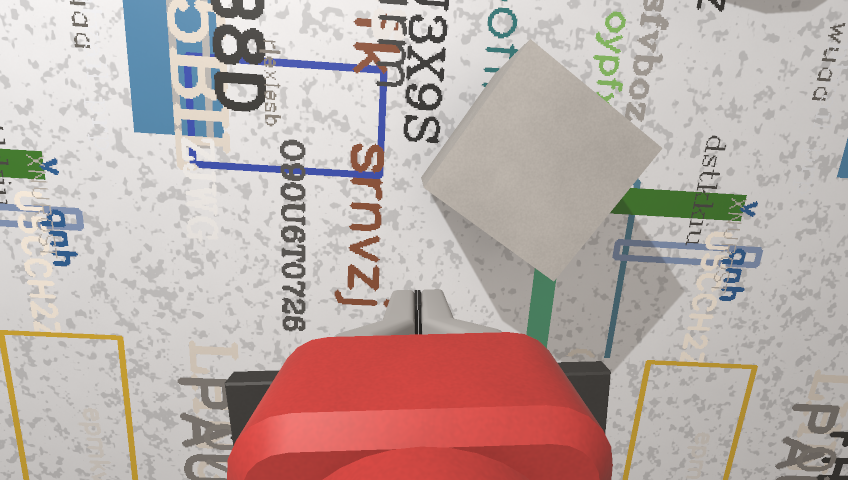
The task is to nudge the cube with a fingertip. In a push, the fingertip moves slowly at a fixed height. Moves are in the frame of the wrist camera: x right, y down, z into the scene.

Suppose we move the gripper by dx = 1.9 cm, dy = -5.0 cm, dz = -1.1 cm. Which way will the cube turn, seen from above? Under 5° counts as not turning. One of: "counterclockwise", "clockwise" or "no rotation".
clockwise

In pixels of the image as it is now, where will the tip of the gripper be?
(467, 187)

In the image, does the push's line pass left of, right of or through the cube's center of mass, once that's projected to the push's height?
Left of it

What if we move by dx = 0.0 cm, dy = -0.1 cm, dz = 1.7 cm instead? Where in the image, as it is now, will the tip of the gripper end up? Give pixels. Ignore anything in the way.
(418, 306)
